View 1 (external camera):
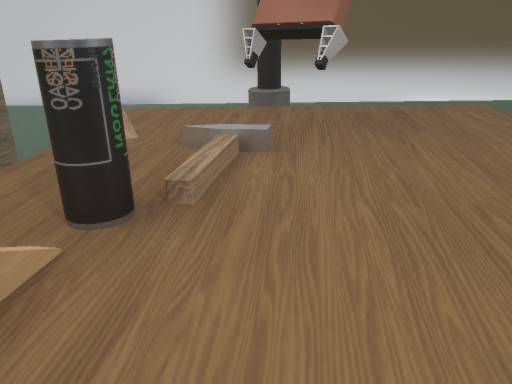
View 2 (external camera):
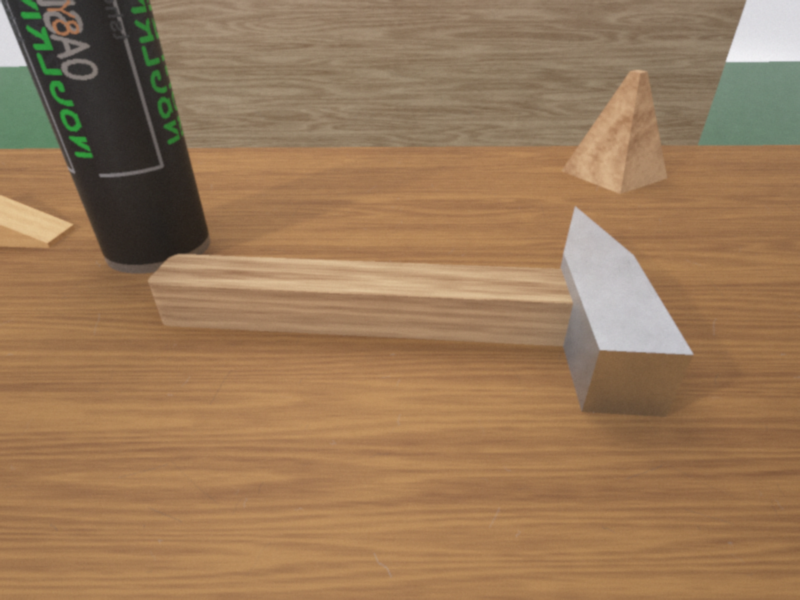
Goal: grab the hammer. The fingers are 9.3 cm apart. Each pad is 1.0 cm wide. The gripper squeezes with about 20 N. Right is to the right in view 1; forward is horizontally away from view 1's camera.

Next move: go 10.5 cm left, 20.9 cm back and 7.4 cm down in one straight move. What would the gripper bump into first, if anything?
Nothing
